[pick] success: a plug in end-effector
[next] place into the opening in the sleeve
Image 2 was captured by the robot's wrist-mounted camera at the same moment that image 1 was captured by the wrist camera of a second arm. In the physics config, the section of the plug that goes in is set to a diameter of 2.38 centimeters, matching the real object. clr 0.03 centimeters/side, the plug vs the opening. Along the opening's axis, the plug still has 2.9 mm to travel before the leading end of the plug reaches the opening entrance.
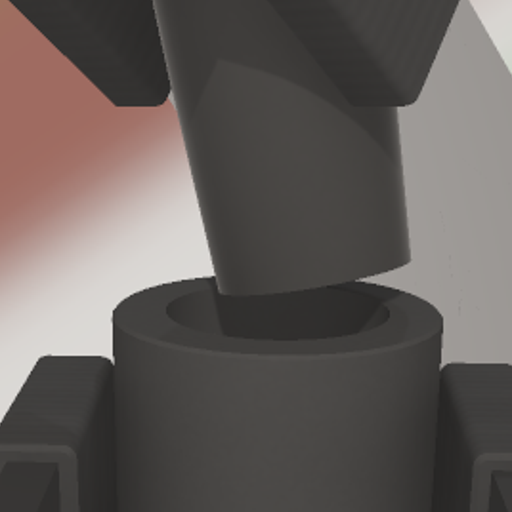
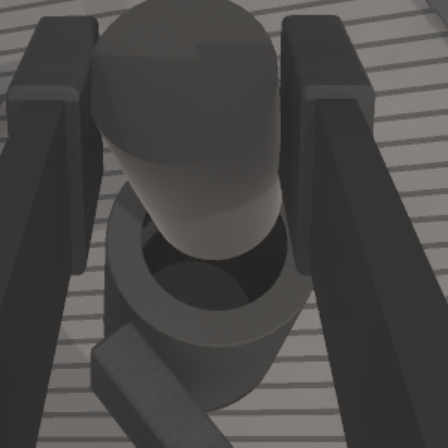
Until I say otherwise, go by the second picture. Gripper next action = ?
Swing the plug's tail end 11° to the right and 5° away from the viewer, pivoting on its leading end. Shift the plug 1.5 mm to the right and 6.0 mm toward the viewer. Then guide it straight in.
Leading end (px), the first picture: x=314, y=274
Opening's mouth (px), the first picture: x=277, y=310
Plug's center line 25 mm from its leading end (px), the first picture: x=277, y=42
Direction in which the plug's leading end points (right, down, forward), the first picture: [0.17, 0.95, 0.26]
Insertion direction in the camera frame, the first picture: [-0.02, 0.93, 0.36]
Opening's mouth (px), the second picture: x=214, y=238
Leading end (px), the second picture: x=215, y=197
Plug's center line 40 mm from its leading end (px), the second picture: x=184, y=87
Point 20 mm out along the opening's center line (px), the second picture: x=227, y=188
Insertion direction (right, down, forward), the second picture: [-0.07, 0.51, 0.86]
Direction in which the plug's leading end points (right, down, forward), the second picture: [0.13, 0.47, 0.87]
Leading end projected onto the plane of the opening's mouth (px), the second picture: x=214, y=204
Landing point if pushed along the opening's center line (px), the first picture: x=313, y=300

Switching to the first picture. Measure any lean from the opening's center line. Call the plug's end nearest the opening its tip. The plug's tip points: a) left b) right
b

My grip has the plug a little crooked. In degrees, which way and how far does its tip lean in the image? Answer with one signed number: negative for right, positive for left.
-11°
